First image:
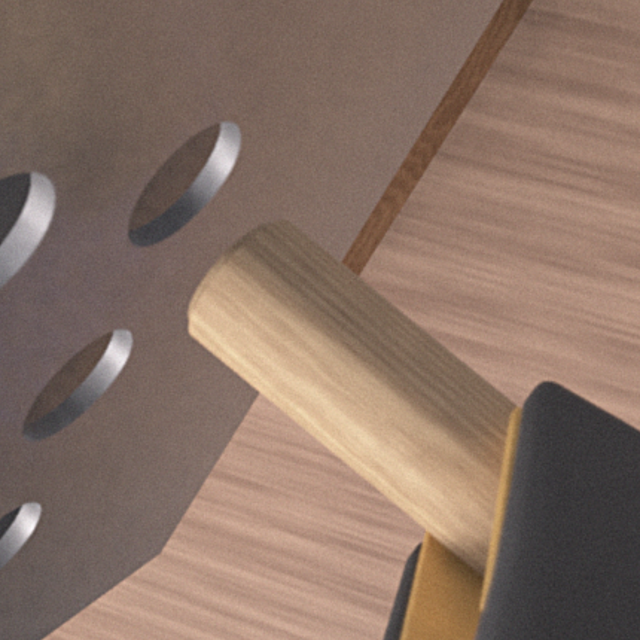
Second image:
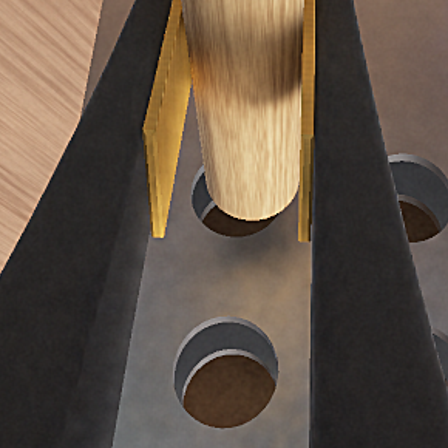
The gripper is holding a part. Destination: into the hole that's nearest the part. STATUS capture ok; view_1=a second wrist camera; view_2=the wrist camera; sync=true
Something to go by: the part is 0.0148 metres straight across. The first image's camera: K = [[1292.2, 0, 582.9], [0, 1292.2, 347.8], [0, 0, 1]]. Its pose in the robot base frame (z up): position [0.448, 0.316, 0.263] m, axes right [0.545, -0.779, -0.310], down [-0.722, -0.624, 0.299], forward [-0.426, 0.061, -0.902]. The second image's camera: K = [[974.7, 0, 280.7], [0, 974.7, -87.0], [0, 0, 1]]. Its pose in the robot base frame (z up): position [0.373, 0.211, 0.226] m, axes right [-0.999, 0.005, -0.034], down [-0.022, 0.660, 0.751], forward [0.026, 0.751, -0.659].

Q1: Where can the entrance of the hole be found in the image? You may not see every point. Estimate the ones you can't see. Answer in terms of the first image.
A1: (185, 185)
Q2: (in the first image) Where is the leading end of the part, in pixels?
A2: (234, 272)
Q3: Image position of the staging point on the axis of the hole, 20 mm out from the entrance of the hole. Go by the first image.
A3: (339, 309)
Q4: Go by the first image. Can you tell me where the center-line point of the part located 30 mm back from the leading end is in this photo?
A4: (468, 464)
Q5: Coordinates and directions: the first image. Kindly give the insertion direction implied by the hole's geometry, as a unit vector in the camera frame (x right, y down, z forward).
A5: [-0.78, -0.62, 0.06]
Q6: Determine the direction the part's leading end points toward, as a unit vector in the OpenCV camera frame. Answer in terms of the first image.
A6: [-0.78, -0.63, 0.06]
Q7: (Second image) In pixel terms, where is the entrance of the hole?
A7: (237, 191)
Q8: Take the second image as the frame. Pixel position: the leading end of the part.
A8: (253, 178)
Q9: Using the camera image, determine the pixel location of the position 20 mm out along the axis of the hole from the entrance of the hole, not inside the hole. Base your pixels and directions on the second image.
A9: (232, 133)
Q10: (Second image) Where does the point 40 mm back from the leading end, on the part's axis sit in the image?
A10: (245, 36)
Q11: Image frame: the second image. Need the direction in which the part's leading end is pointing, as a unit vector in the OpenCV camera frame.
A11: [0.00, 0.66, 0.75]
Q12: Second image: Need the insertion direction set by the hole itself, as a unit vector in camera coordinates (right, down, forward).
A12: [0.01, 0.66, 0.75]
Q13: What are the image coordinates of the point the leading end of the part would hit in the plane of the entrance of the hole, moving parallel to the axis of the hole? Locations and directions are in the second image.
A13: (254, 204)
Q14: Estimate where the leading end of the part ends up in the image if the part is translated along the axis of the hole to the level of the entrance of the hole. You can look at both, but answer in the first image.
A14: (160, 212)
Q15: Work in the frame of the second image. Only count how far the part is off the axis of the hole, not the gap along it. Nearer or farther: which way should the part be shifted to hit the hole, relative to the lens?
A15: Farther
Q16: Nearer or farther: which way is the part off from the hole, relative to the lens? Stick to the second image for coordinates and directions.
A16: Nearer
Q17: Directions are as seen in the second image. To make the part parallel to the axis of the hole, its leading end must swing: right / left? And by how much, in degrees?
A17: 0°
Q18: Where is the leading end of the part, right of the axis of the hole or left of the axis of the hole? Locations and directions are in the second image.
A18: Right
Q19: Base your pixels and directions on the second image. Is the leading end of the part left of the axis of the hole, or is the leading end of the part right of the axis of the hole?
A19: Right
